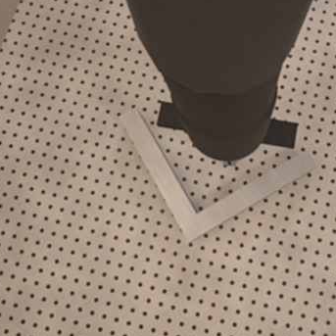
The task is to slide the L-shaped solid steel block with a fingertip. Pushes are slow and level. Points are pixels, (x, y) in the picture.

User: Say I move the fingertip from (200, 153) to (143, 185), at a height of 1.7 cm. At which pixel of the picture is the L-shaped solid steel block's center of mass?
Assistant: (206, 182)

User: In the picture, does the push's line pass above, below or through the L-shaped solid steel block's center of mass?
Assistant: Above it

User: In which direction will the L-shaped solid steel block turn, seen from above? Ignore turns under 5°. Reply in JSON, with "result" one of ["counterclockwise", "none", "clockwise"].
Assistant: {"result": "counterclockwise"}
